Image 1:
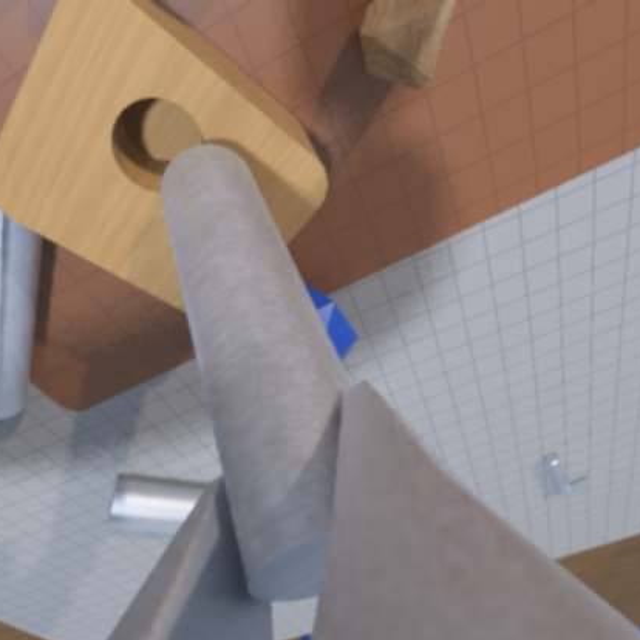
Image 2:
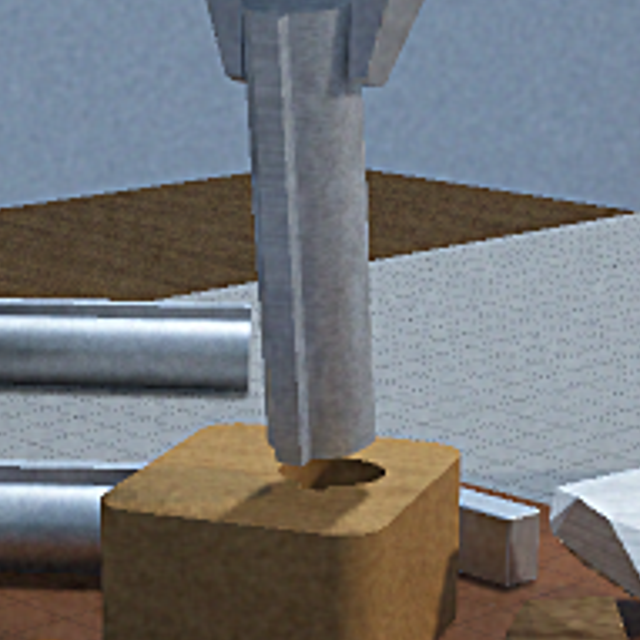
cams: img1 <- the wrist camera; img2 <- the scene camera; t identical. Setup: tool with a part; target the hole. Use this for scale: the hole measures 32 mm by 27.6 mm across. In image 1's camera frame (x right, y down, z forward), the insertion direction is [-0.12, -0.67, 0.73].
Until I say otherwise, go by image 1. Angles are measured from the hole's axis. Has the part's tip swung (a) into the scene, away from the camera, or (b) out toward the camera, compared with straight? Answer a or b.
b
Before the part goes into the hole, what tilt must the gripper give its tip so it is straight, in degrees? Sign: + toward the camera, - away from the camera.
-5.4°
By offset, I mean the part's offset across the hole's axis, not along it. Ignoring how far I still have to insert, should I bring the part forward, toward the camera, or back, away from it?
I should bring it forward.
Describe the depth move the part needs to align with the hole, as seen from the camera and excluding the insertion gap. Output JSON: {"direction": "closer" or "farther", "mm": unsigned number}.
{"direction": "closer", "mm": 6.1}
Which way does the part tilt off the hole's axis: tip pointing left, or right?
Left
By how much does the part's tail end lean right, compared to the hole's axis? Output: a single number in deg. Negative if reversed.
8.8
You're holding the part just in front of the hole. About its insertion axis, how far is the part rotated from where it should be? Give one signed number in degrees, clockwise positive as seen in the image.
+8.0°
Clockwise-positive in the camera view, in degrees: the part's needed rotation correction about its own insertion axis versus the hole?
-8.0°
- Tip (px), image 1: [207, 191]
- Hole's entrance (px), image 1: [158, 148]
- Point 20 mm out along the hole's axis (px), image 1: [155, 172]
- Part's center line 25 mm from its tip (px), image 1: [224, 238]
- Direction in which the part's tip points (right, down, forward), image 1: [-0.26, -0.73, 0.63]
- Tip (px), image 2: [321, 435]
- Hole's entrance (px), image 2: [331, 471]
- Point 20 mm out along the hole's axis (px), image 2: [333, 396]
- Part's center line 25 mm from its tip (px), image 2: [316, 344]
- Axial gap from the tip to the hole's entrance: 13.7 mm
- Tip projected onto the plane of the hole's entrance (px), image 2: [320, 487]
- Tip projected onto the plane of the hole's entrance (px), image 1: [206, 173]
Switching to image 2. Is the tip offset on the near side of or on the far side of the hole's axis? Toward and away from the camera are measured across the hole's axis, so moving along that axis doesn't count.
Near side
